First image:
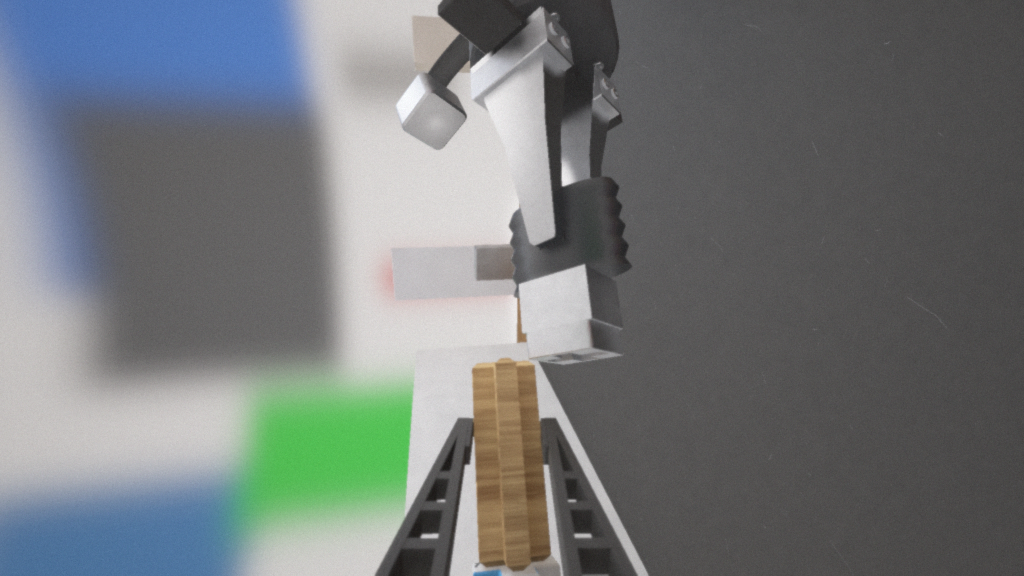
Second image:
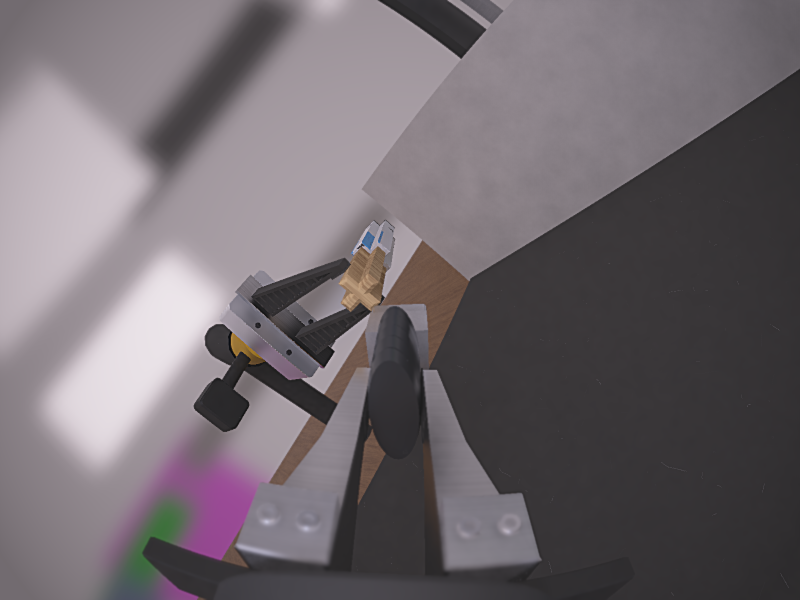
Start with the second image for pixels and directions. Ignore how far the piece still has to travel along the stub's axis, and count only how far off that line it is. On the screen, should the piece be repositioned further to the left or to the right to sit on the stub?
It should be repositioned further to the left.
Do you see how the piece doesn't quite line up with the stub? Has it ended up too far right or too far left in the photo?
It's ended up too far right.
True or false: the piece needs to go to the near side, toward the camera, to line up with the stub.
True
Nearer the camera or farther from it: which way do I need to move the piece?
Nearer the camera.
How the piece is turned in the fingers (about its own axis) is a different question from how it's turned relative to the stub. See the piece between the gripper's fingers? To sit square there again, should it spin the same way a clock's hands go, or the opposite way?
It should spin the same way as a clock's hands, by 5°.
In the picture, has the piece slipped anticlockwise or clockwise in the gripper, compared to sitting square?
anticlockwise
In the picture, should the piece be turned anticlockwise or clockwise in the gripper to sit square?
clockwise
